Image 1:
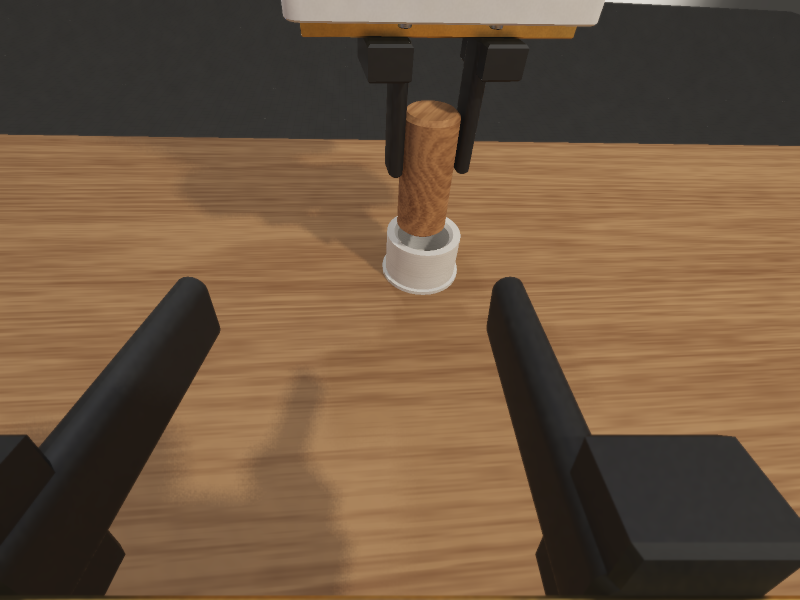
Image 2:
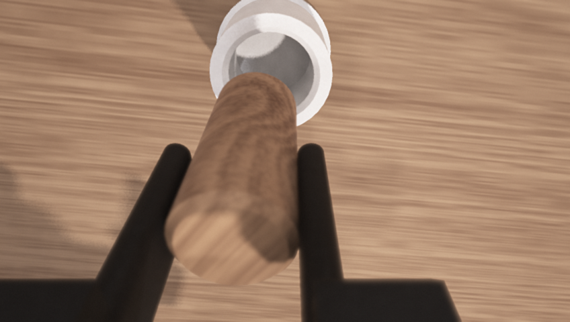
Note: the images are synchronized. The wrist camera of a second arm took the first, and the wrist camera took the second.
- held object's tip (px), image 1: [420, 224]
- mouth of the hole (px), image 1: [423, 231]
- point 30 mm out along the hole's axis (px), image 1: [429, 185]
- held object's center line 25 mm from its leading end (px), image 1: [424, 183]
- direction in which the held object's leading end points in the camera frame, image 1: [-0.04, 0.68, 0.73]
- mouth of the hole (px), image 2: [271, 78]
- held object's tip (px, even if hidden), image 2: [257, 107]
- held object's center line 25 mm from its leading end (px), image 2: [249, 148]
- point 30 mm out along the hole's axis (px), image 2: [267, 119]
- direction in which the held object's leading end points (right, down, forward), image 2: [0.01, -0.58, 0.82]
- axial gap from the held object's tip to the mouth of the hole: 10.2 mm
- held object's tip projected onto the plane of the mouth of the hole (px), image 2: [259, 94]
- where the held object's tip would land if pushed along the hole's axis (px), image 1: [419, 239]
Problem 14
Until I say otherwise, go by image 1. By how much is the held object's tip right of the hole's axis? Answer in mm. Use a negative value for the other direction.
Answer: -2.2
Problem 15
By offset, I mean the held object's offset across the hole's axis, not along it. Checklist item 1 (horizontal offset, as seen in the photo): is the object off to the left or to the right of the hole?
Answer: Left
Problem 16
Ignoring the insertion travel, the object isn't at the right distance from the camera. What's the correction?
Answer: Move it farther from the camera.
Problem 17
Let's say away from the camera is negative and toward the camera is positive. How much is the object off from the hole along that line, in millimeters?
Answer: +7.3 mm
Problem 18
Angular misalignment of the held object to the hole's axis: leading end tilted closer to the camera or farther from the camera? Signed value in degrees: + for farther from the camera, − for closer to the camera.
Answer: 0
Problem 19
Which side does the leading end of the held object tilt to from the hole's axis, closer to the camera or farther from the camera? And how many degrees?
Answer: 0°
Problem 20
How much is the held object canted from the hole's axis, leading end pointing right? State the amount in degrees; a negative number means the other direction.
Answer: 1
